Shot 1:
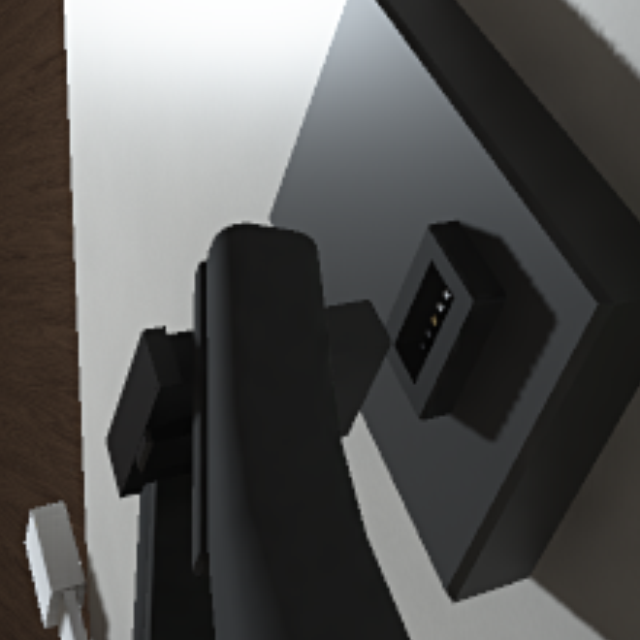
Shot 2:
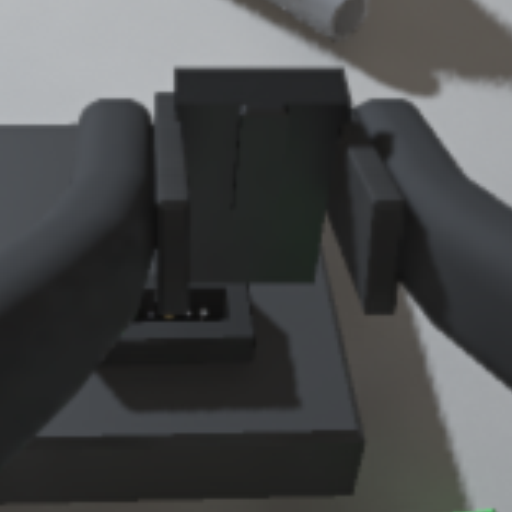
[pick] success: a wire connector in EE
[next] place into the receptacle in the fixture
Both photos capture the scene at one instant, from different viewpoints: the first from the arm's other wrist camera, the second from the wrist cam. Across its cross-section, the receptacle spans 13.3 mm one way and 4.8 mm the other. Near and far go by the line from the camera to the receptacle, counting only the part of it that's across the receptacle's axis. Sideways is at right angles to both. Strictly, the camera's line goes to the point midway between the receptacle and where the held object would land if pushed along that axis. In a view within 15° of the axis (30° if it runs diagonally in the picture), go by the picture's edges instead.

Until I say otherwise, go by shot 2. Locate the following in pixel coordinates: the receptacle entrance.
(168,304)
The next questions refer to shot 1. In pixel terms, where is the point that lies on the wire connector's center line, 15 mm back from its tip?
(214,397)
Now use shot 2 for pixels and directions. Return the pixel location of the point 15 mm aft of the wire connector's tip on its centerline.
(255,153)
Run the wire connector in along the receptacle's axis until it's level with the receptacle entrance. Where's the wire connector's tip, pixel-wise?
(235,359)
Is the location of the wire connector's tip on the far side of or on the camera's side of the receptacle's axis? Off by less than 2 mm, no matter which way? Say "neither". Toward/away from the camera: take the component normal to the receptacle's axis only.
camera's side
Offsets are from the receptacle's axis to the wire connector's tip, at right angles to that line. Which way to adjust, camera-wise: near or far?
Far.
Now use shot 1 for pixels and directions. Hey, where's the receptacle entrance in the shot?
(422,322)
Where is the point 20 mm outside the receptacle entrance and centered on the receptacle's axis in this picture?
(256,354)
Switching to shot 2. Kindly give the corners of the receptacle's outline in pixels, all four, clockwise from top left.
(109,289), (226,287), (230,320), (109,323)
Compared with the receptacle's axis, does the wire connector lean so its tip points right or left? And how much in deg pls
0 deg
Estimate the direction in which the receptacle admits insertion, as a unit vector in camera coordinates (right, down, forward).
[0.00, 0.78, 0.63]
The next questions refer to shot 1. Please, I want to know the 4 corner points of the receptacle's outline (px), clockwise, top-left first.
(431,259), (454,297), (414,385), (393,345)
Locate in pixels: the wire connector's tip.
(361,367)
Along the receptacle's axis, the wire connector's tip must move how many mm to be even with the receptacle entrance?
14.1 mm
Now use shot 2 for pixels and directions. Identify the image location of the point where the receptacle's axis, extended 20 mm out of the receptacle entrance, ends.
(172,172)
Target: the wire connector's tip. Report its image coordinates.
(244,268)
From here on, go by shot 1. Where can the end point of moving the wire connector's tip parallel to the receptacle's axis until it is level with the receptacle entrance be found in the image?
(482,342)
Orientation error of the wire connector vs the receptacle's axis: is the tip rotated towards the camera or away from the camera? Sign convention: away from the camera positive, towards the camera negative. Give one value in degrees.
0
